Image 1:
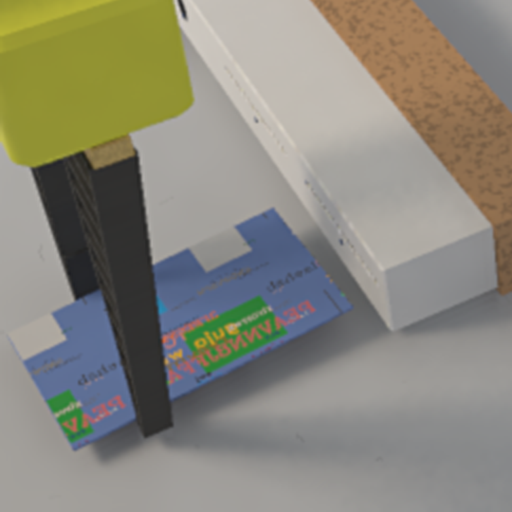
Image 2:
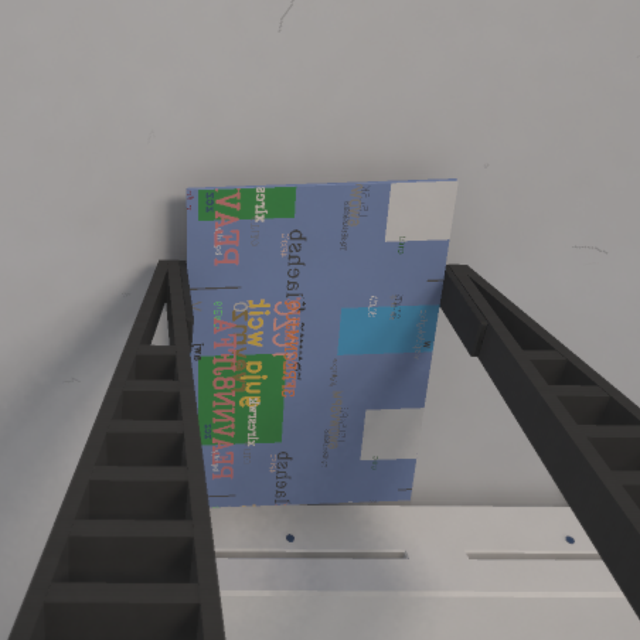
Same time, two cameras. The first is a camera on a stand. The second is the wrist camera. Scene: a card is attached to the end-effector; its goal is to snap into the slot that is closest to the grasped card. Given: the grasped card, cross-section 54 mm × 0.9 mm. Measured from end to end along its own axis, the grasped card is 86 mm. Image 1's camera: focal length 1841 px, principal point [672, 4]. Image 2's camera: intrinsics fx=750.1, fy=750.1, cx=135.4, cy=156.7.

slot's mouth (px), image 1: [340, 231]
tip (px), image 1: [312, 256]
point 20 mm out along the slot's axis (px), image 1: [278, 256]
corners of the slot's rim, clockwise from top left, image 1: [305, 180], [376, 281], [377, 286], [306, 184]
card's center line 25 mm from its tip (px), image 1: [236, 293]
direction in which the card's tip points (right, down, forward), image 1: [0.81, -0.38, 0.44]
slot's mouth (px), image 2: [293, 553]
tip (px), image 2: [299, 503]
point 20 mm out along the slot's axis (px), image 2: [304, 495]
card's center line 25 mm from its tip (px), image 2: [304, 423]
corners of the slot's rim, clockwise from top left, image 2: [182, 550], [401, 551], [404, 557], [183, 556]
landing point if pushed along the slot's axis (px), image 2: [294, 529]
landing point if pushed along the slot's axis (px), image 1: [340, 244]

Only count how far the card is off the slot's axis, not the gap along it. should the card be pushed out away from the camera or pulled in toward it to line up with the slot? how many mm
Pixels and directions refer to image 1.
pulled in toward the camera, 5.6 mm

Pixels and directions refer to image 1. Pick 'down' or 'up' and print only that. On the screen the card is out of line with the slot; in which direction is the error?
down

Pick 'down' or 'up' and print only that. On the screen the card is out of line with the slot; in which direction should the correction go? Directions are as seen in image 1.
up

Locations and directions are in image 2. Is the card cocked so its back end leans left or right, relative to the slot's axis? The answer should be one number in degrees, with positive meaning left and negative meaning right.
4

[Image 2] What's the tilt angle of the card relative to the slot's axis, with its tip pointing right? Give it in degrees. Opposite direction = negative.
4

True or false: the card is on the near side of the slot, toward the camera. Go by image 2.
False
